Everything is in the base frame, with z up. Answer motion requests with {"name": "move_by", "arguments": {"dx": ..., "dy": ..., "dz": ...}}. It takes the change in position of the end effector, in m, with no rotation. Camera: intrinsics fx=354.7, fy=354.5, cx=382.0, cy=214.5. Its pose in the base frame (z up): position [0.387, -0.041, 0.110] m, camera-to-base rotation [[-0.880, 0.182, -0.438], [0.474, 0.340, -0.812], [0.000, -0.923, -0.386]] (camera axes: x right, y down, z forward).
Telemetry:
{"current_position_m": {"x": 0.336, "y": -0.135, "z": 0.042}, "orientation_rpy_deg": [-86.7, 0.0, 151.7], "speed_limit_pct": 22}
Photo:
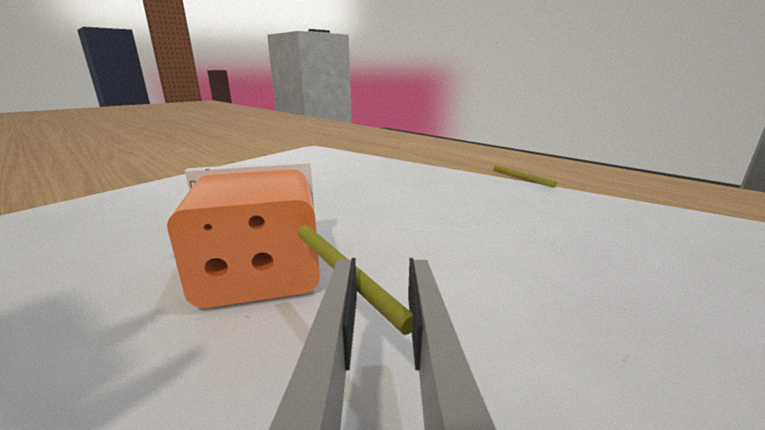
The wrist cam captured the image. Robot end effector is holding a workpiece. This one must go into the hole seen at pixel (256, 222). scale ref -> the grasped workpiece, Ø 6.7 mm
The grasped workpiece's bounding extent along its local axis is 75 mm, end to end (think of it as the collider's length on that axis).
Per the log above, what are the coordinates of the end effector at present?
{"x": 0.336, "y": -0.135, "z": 0.042}
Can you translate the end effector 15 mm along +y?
{"name": "move_by", "arguments": {"dx": 0.000, "dy": 0.015, "dz": 0.000}}
